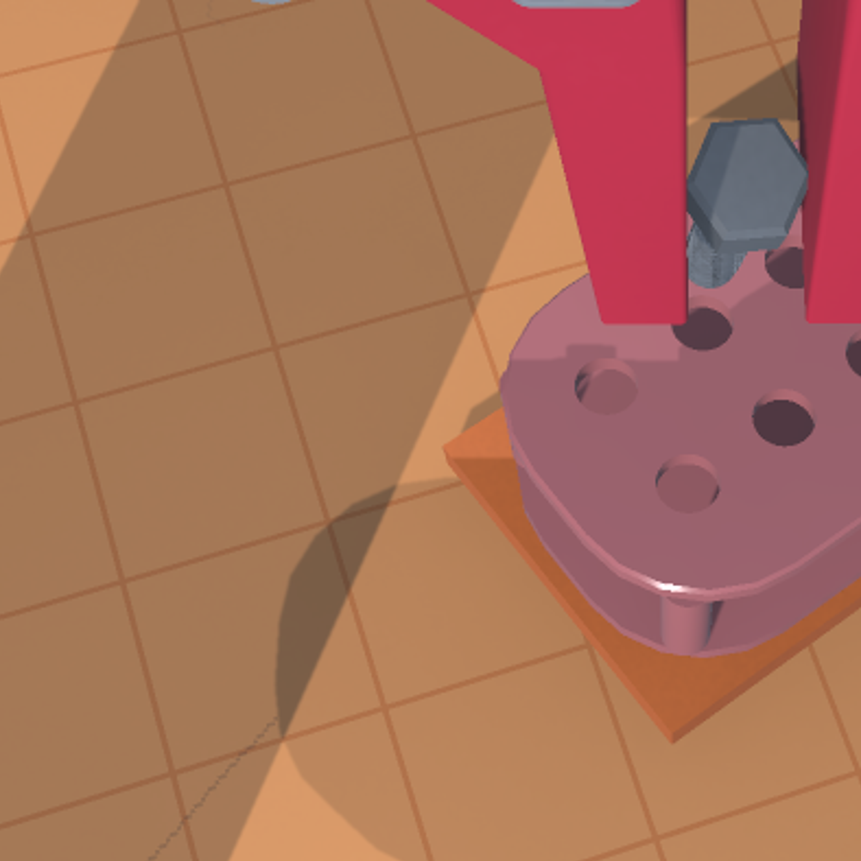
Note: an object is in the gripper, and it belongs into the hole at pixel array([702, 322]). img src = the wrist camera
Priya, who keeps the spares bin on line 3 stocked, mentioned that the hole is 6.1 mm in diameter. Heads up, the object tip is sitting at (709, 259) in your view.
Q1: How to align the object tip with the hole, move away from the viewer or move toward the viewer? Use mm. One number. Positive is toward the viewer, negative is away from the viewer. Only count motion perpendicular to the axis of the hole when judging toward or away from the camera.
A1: -4.4
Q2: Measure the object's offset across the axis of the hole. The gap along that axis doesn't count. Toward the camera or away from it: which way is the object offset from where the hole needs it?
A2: Toward
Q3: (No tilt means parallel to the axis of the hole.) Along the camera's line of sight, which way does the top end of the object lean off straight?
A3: Toward the camera
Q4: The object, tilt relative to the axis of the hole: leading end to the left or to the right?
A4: left
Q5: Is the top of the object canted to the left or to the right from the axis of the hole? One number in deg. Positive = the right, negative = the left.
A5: +6
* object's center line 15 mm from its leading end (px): (731, 216)
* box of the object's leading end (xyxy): [681, 230, 737, 288]
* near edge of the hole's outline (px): (701, 350)
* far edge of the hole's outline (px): (703, 295)
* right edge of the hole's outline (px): (733, 324)
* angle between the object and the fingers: 23°
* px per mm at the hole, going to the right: 10.3
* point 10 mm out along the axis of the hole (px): (705, 259)
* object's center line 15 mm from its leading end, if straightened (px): (715, 138)
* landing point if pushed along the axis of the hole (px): (704, 362)
